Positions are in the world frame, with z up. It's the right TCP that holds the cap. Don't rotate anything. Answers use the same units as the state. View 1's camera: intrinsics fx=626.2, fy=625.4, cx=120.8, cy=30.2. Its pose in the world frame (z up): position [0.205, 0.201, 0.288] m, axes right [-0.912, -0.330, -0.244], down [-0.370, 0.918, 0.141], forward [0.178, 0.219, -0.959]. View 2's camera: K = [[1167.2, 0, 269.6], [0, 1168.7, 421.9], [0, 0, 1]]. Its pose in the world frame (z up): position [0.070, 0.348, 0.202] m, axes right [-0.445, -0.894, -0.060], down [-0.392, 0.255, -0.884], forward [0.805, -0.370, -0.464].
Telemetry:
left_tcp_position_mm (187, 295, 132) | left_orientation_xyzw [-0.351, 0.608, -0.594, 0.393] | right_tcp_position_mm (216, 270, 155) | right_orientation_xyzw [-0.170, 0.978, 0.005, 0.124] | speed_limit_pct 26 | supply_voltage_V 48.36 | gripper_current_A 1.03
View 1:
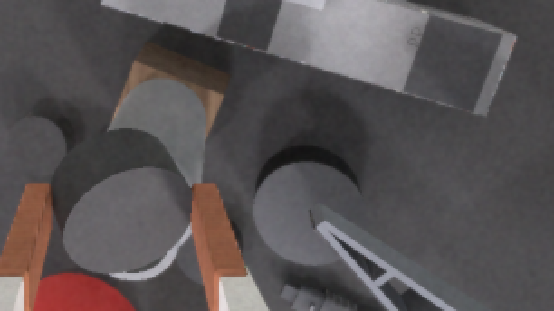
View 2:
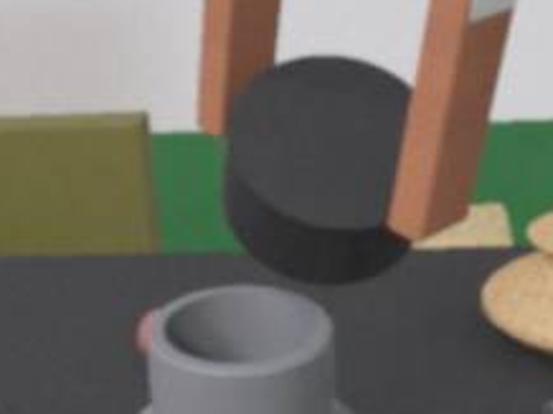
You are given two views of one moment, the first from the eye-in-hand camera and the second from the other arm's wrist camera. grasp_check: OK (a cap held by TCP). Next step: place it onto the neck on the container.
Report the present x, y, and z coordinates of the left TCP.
(187, 295, 132)
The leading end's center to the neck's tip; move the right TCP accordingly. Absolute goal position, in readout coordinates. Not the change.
(208, 288, 142)
